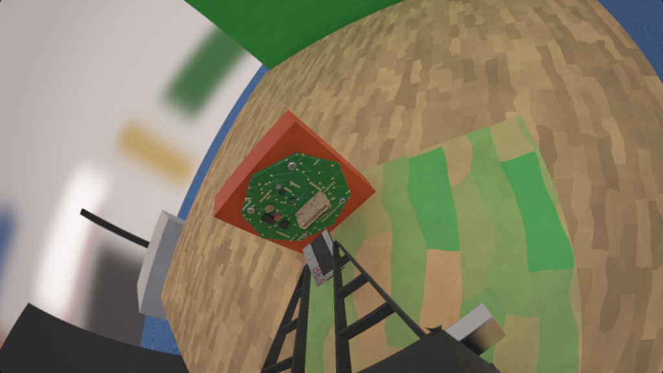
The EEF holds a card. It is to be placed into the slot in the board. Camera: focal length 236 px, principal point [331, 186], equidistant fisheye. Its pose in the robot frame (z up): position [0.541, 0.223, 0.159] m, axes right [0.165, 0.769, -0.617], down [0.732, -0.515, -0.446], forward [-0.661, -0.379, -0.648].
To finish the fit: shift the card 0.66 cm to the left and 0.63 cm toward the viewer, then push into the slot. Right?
No. That move goes the wrong way. Move the card 0.66 cm to the right and 0.63 cm toward the viewer. Then slide it straight in.
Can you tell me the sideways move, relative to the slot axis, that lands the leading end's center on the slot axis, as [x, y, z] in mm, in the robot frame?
[-2.1, 8.6, 2.2]
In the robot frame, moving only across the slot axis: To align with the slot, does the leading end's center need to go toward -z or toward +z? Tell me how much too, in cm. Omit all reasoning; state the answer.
+z, 0.22 cm
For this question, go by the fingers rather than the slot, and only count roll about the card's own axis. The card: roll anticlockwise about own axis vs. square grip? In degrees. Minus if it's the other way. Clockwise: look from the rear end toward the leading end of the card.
0.0
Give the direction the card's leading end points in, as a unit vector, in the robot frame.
[-0.97, -0.25, 0.01]
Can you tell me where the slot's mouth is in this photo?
[314, 216]
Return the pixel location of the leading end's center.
[314, 240]
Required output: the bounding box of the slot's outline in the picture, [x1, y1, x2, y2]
[302, 204, 327, 227]
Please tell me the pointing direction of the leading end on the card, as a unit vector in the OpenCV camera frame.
[-0.36, -0.59, 0.72]
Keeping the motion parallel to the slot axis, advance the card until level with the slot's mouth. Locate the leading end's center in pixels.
[308, 224]
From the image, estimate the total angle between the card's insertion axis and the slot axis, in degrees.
0.9°
